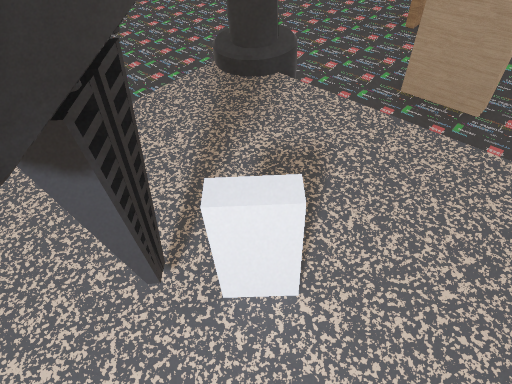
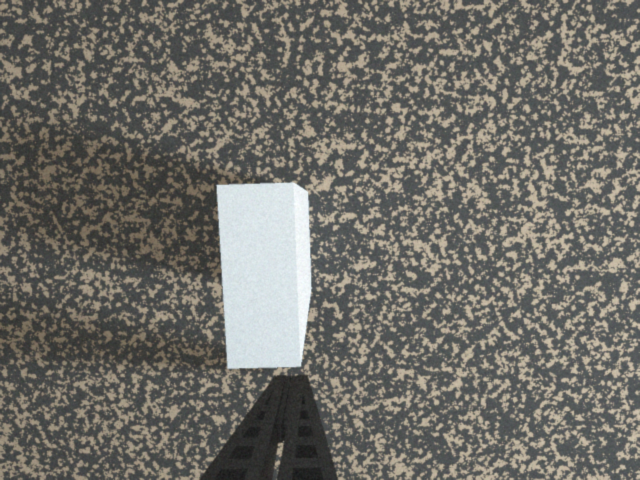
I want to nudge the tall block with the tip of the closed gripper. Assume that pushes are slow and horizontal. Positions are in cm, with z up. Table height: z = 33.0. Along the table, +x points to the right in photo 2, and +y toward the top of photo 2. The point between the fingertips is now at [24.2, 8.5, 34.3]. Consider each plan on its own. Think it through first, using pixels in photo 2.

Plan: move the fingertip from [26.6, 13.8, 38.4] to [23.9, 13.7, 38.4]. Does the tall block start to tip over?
Center of mass: [279, 254]
Path: [371, 262] to [266, 266]
The push is 5.4 cm up, and the edge of the base is 0.8 cm past the center of mass.
Tipping takes table friction over about 0.1, and most tables have more.
Answer: Yes

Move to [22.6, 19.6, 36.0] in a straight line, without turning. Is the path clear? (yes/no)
Path of the gripper's tip: [291, 383] to [233, 64]
Height above the table: 1.3 cm to 3.0 cm
After 2.7 cm, a finger hits the tall block at [219, 401].
Answer: no
